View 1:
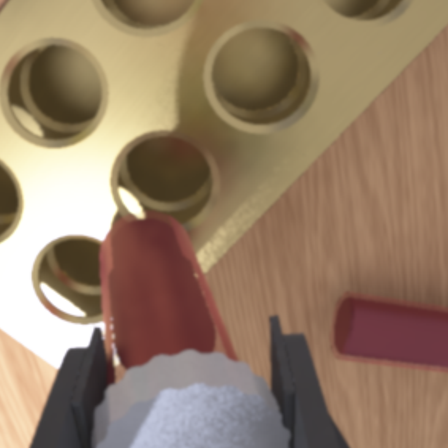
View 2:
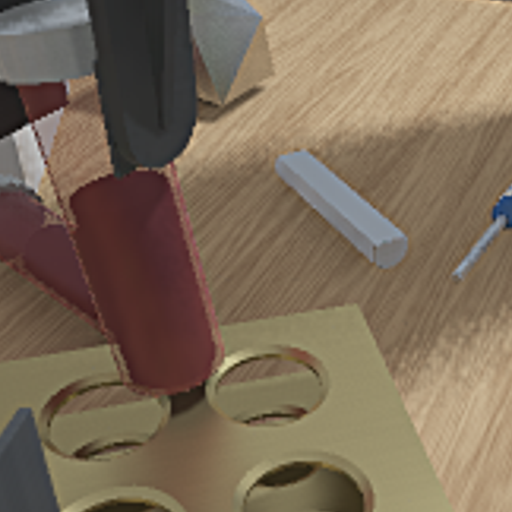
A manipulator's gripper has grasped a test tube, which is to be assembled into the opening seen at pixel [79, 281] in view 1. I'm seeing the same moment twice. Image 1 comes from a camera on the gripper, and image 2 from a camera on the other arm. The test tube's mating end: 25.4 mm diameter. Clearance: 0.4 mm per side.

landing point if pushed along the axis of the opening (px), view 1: (146, 247)
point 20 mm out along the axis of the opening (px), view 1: (66, 314)
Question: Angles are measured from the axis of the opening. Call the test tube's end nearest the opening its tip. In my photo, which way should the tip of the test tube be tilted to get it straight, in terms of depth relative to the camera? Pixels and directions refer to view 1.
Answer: Toward the camera
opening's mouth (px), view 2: (268, 383)
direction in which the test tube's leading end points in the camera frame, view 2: [0.12, 0.83, 0.54]
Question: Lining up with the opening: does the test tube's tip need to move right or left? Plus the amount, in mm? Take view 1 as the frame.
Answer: left, 15.5 mm
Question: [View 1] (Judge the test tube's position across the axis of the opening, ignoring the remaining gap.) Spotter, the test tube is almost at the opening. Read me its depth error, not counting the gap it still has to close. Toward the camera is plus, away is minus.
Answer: +16.8 mm
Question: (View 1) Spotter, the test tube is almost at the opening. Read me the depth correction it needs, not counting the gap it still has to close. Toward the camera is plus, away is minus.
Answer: -16.8 mm
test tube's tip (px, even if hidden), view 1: (145, 252)
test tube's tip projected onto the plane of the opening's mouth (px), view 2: (176, 378)
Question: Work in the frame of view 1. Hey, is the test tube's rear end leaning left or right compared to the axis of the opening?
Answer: right
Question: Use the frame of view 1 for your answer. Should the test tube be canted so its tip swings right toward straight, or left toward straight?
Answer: Right
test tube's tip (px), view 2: (174, 366)
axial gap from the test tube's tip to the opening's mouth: 3.8 mm
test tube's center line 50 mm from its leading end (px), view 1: (166, 348)
